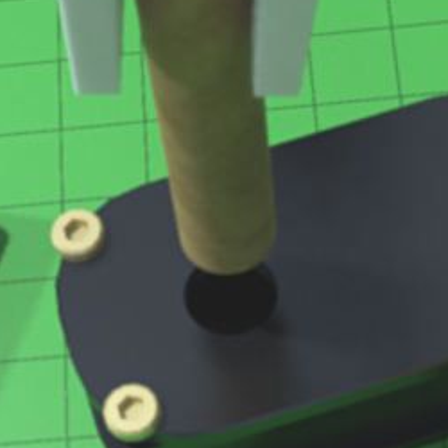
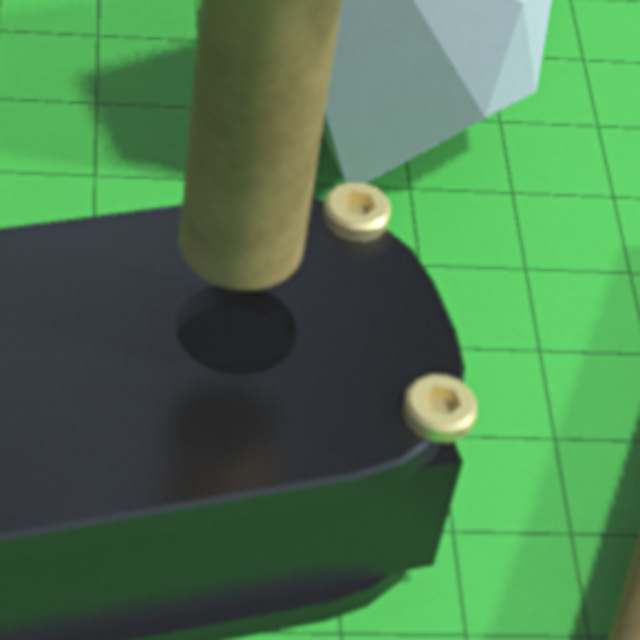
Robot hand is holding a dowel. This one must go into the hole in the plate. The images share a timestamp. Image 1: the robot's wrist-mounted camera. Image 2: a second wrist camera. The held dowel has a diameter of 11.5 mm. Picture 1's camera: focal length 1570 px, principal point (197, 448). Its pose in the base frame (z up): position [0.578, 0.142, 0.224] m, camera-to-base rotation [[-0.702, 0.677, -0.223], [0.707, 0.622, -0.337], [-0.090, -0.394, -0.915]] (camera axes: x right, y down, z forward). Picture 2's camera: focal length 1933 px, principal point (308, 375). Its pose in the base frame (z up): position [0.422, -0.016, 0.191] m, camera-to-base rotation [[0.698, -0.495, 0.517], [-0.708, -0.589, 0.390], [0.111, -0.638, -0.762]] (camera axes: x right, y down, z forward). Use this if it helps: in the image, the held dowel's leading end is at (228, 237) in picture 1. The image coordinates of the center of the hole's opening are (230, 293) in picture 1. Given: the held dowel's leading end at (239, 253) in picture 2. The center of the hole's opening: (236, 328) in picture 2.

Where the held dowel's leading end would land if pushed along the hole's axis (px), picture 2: (229, 336)
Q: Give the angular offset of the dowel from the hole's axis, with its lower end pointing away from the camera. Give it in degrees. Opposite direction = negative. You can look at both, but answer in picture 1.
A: 0
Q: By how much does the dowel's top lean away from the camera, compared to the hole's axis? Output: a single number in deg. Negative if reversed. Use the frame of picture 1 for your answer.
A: 0
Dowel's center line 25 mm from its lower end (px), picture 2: (265, 47)
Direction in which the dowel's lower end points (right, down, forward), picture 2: [-0.11, 0.64, 0.76]
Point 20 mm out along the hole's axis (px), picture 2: (254, 182)
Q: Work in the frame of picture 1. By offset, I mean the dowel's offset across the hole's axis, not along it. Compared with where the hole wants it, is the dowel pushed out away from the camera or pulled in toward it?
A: Pushed out
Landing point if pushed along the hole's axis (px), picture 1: (235, 285)
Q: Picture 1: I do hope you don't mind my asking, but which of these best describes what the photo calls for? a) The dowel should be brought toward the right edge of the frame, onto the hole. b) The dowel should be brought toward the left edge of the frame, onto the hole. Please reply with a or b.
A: b
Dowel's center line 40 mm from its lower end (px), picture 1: (199, 24)
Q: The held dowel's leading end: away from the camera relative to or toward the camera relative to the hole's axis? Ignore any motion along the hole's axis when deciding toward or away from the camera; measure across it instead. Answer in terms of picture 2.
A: Toward
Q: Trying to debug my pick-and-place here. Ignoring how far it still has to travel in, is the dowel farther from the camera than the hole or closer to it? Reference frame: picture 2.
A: Closer
